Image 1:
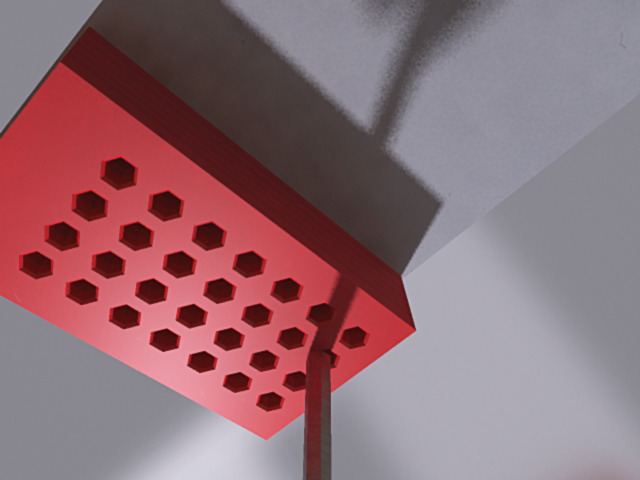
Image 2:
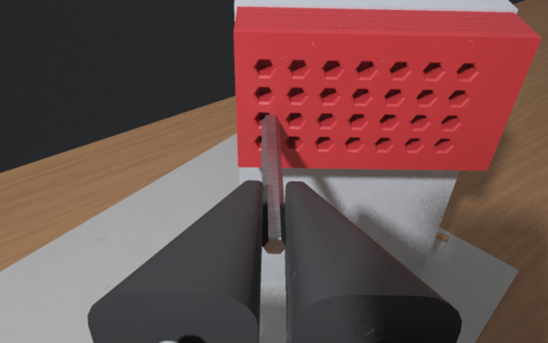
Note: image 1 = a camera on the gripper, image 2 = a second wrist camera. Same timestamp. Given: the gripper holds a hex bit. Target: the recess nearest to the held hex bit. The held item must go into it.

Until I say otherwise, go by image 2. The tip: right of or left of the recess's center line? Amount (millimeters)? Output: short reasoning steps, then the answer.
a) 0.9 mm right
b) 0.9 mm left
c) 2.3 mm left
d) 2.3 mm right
Tip at (270, 121), recess at (263, 120)
Gap along the axis ≈ 0.4 mm
Pushed straight in, it lands at (270, 120)
Its miss has a component of 6.6 px right
Scale that way ≈ 2.82 px/mm
Offset = 6.6 / 2.82 = 2.3 mm
Answer: d
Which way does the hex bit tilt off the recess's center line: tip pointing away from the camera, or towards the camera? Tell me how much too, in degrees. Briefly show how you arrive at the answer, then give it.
Tip at (270, 121)
50 mm back along its center line: (273, 211)
If it were straight, that would be at (271, 224)
The difference has a component of 11.6 px towards the camera
At about 2.62 px/mm, that's 11.6 / 2.62 = 4.4 mm
Its tail end leans asin(4.4 / 50) = 5° that way, so its tip points away from the camera
Answer: away, 5°
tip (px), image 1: (318, 356)
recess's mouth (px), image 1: (325, 360)
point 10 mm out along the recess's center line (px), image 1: (328, 391)
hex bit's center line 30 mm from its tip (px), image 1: (317, 468)
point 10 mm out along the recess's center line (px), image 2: (263, 137)
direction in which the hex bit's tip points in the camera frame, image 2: [-0.02, -0.57, 0.82]
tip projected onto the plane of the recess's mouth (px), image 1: (318, 355)
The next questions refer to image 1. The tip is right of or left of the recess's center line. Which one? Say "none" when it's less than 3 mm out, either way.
none
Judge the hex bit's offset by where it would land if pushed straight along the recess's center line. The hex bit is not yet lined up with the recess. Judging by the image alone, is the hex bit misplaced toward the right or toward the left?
Toward the left
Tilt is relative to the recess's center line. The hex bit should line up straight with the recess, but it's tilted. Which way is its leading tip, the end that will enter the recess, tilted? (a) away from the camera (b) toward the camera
b
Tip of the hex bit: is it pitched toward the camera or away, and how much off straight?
Toward, 3°
